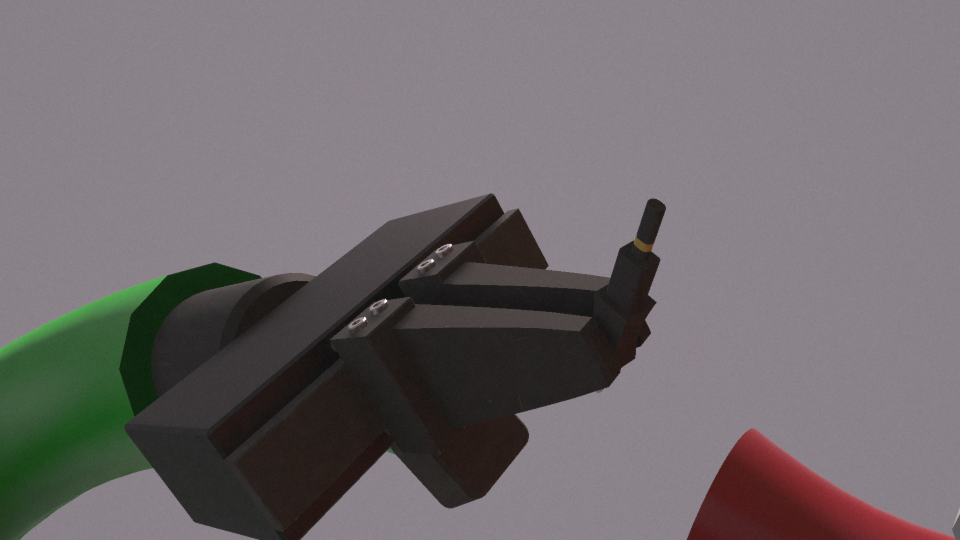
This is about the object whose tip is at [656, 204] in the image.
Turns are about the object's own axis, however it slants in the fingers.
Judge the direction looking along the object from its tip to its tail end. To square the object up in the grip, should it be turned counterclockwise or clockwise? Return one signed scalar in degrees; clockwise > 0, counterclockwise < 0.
-15

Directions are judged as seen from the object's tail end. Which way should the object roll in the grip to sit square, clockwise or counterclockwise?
clockwise

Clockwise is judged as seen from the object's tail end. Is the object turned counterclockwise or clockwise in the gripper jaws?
counterclockwise

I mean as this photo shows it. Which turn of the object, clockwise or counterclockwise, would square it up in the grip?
counterclockwise
